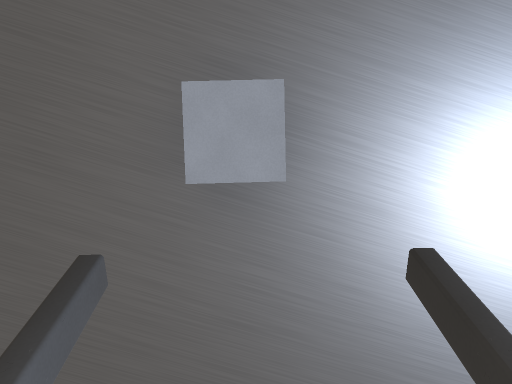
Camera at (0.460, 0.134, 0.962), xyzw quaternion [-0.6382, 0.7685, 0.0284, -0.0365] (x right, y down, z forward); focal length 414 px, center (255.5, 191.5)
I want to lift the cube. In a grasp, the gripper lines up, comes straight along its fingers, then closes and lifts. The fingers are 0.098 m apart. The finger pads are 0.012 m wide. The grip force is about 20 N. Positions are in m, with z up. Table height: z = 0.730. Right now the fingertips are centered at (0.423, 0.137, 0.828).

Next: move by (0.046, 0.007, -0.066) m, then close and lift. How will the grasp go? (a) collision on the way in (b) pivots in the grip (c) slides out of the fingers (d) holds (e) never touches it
d

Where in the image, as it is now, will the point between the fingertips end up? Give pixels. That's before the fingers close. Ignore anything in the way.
(222, 138)

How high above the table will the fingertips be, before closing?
0.032 m

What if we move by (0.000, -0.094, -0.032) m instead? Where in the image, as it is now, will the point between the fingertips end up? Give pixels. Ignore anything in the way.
(484, 201)

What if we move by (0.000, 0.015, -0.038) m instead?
(220, 247)
